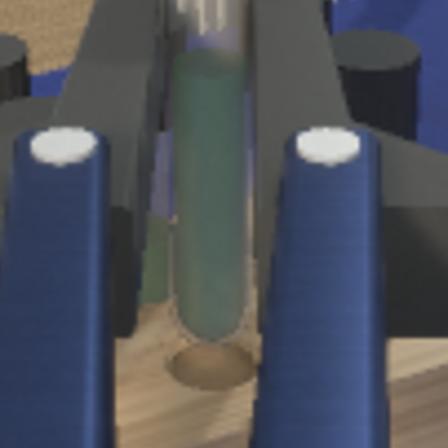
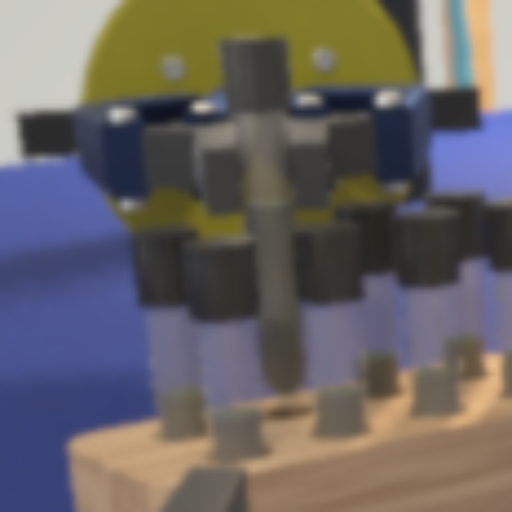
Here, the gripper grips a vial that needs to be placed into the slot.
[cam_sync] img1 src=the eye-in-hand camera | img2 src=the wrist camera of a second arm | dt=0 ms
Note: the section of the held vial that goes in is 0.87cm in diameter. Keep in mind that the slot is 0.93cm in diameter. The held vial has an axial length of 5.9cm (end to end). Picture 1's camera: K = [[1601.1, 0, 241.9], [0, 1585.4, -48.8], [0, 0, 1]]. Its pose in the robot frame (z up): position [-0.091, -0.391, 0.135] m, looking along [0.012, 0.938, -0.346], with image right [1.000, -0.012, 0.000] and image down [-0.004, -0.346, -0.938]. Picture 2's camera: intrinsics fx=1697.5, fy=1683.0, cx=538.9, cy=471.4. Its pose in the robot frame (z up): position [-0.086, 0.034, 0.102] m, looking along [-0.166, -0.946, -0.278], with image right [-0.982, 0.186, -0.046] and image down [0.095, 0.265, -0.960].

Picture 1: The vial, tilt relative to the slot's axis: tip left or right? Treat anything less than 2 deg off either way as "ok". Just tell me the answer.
ok
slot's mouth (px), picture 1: (213, 360)
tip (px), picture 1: (211, 342)
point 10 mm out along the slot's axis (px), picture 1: (213, 280)
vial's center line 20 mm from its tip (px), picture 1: (210, 175)
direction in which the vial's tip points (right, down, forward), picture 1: [0.00, 0.94, 0.34]
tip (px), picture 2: (286, 397)
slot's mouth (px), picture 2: (285, 412)
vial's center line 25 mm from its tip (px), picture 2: (272, 250)
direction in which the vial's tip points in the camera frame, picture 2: [0.05, 0.96, 0.28]
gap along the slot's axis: 2.5 mm
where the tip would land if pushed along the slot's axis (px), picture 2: (287, 411)
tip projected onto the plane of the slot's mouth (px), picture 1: (211, 361)
